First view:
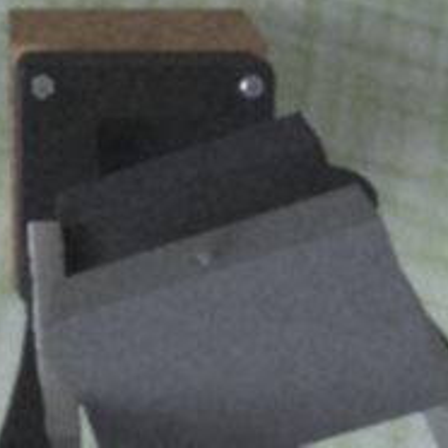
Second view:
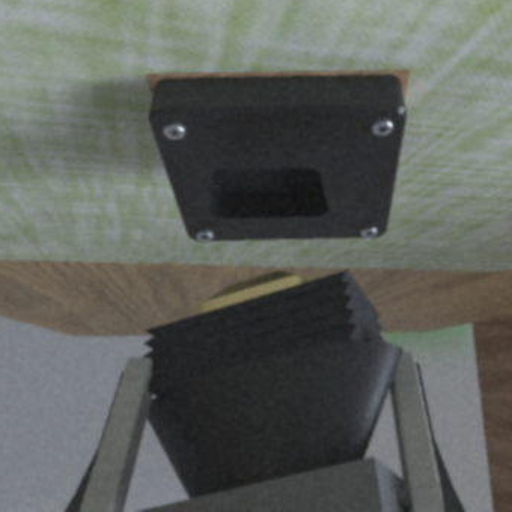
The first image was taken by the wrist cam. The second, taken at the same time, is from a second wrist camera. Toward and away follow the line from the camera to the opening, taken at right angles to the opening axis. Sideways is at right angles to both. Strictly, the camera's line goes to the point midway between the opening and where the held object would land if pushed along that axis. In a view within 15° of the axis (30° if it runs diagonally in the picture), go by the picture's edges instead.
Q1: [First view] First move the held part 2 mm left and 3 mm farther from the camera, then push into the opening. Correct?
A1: No. Tilt the held part's back end 6 degrees right, pivoting on its tip. Roll it 21 degrees clockwise, as seen from its back end. Then make that move, and slide it straight in.

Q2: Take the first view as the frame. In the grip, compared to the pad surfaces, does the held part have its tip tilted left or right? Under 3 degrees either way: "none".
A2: right

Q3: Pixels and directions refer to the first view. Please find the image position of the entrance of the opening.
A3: (166, 166)

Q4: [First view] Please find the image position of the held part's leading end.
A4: (191, 190)

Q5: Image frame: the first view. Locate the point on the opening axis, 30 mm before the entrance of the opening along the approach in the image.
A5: (197, 221)

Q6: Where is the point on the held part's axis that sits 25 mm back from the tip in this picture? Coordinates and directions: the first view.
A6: (212, 255)

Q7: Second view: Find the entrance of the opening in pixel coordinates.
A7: (267, 194)

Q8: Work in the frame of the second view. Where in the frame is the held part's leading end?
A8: (264, 288)

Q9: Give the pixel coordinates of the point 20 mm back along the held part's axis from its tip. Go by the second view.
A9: (268, 373)

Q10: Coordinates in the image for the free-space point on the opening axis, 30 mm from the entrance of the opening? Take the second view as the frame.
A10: (262, 304)

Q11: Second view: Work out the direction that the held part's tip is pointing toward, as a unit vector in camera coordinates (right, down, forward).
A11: [-0.11, -0.73, 0.68]

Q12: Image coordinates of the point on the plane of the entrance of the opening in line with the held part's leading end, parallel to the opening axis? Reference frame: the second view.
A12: (267, 202)

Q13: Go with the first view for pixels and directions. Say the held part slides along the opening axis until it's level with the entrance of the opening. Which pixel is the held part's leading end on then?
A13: (167, 150)
